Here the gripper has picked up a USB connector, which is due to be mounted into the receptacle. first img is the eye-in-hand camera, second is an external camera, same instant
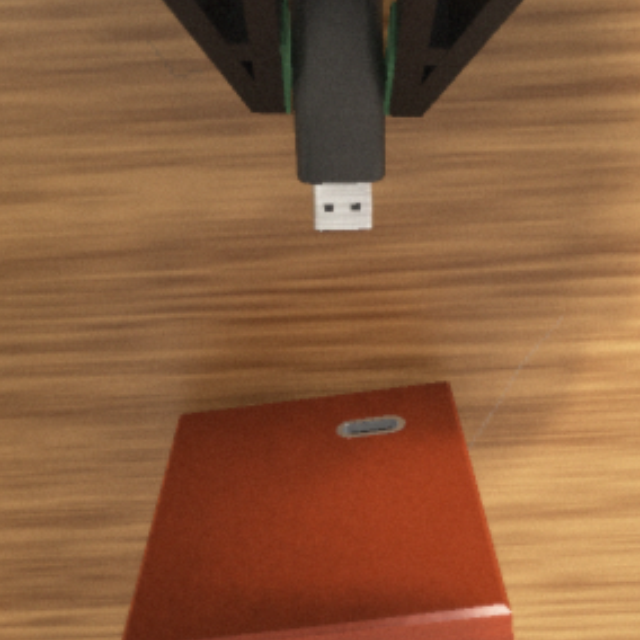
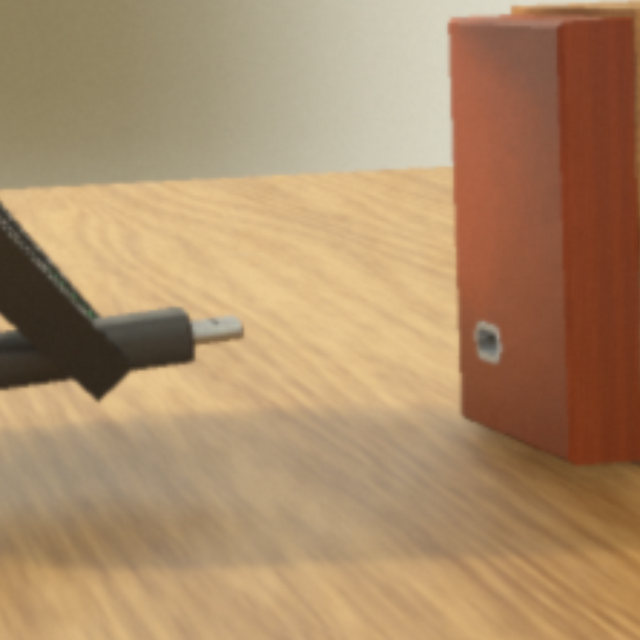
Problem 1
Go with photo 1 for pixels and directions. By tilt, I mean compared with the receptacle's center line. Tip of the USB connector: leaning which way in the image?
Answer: Left

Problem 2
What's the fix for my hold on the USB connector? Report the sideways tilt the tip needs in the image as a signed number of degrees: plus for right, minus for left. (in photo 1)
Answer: 6°

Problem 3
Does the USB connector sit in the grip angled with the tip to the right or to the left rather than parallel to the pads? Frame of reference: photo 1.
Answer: Right

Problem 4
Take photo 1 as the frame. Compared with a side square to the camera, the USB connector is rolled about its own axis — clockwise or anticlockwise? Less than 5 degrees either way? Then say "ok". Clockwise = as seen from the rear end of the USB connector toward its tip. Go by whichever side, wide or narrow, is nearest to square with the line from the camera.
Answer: ok

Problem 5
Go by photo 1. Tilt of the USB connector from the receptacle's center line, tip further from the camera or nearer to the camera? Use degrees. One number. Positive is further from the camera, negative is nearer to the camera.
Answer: -5

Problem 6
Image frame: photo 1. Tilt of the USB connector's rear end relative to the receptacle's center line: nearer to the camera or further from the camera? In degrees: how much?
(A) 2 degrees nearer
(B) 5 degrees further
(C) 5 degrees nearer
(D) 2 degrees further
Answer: B

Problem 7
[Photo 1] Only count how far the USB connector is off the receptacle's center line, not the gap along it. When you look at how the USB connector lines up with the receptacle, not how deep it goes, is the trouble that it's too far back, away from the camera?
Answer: No

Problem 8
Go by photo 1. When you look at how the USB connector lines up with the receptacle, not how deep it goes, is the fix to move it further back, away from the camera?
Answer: Yes
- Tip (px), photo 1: [343, 229]
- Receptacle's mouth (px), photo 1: [370, 426]
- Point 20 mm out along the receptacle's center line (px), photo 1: [355, 313]
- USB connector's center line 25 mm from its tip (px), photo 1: [336, 38]
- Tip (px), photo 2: [239, 326]
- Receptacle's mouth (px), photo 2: [488, 342]
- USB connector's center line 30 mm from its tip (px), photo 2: [18, 358]
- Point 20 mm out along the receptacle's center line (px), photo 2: [348, 352]
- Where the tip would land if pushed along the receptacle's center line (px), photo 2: [487, 309]
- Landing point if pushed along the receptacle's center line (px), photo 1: [371, 441]

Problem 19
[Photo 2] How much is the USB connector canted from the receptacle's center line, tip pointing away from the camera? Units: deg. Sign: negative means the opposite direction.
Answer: -6

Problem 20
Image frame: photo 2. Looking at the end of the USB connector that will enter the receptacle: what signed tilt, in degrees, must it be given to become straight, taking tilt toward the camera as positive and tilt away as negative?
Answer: -6°
